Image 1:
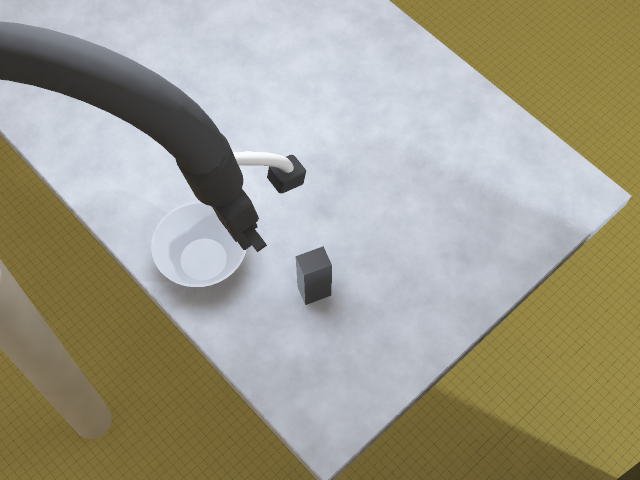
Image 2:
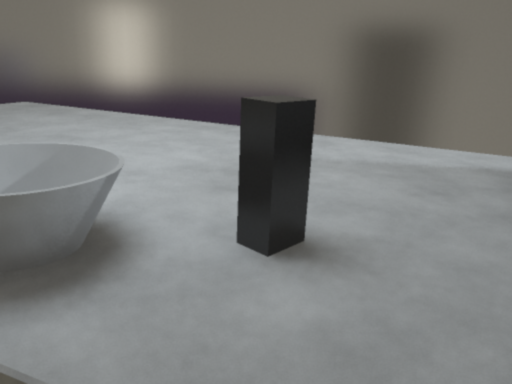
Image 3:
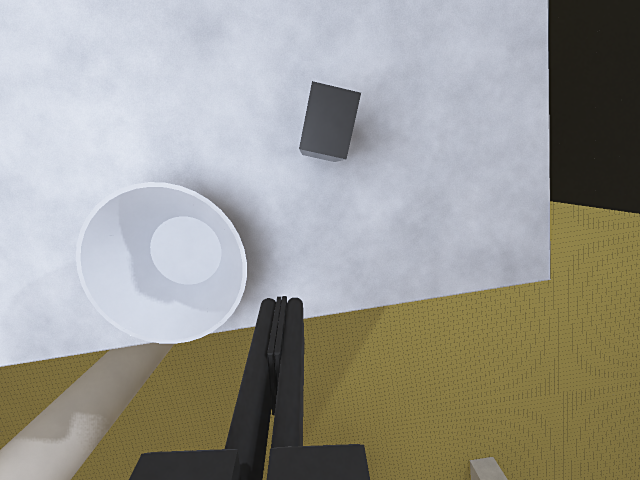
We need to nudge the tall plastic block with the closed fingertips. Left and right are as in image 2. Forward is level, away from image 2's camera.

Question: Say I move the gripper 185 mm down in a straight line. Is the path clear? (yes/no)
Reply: yes
